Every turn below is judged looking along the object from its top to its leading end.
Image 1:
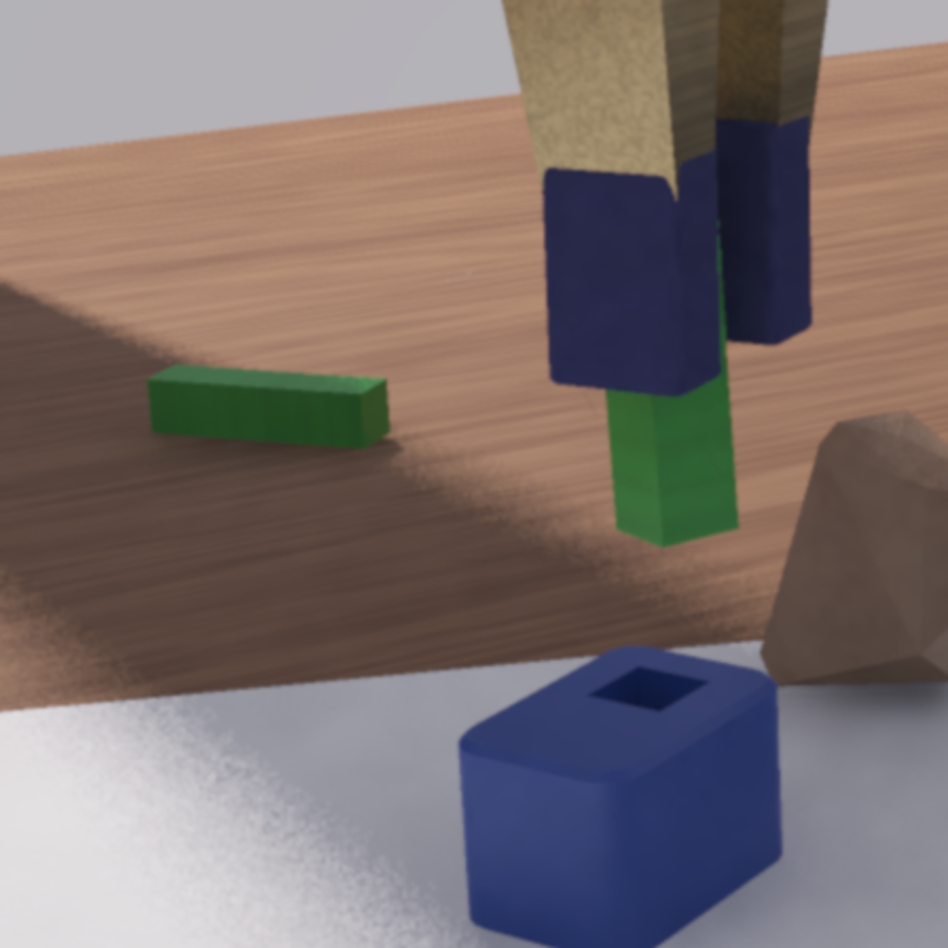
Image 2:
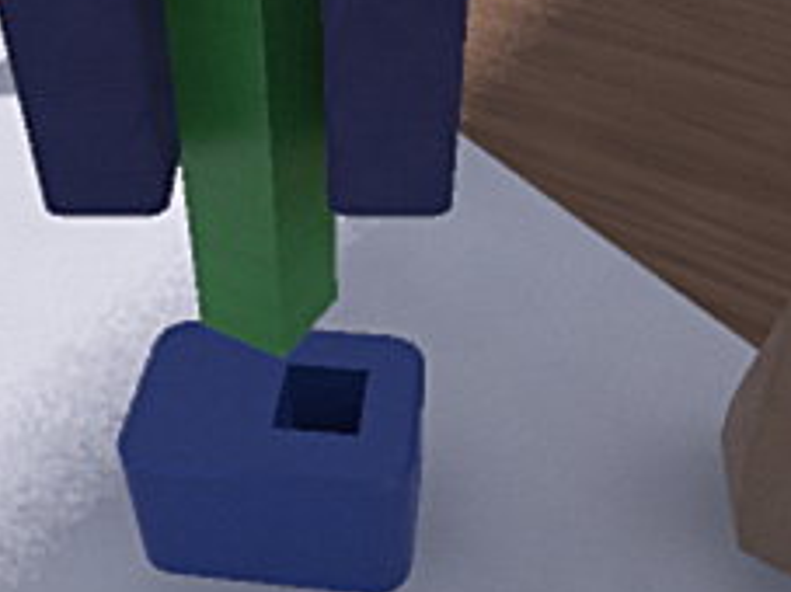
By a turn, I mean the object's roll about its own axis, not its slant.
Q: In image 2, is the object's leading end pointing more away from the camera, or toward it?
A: away
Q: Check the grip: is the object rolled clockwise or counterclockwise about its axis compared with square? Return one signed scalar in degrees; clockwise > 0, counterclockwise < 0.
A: 30
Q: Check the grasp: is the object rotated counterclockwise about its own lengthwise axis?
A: no
